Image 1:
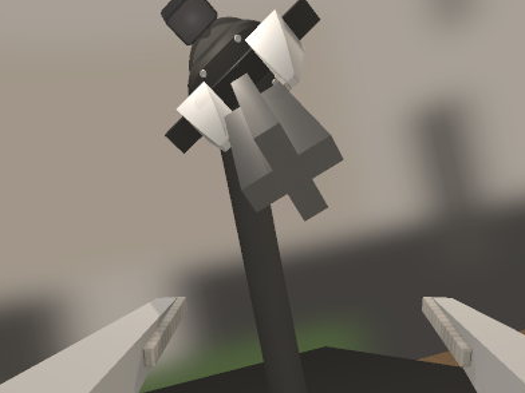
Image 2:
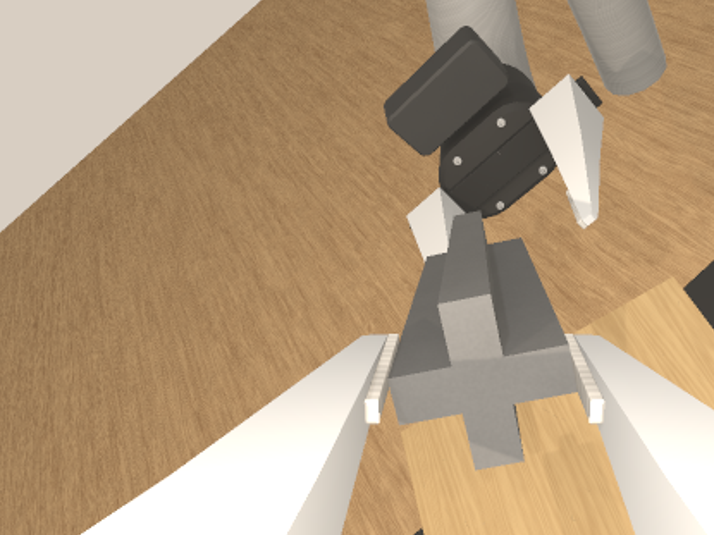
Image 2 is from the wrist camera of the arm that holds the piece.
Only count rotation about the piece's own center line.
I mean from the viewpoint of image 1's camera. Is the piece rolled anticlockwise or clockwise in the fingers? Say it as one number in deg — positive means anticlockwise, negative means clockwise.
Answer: -12

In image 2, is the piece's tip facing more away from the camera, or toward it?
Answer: Away

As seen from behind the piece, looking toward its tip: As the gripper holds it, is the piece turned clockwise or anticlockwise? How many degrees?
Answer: Anticlockwise, 12°

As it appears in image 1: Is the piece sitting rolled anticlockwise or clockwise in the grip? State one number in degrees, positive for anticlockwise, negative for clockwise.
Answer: -12
